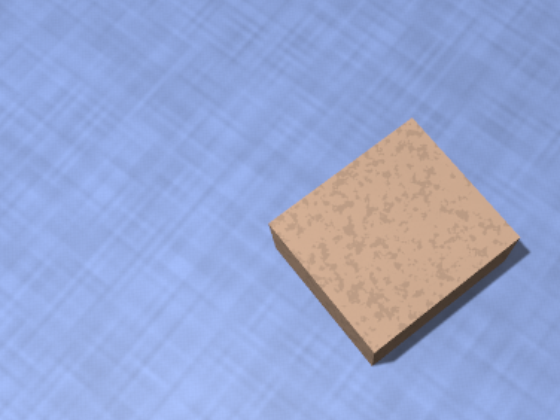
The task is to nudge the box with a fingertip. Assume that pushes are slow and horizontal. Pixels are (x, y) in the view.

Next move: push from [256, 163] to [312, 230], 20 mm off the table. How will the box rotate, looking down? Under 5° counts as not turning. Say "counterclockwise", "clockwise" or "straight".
counterclockwise
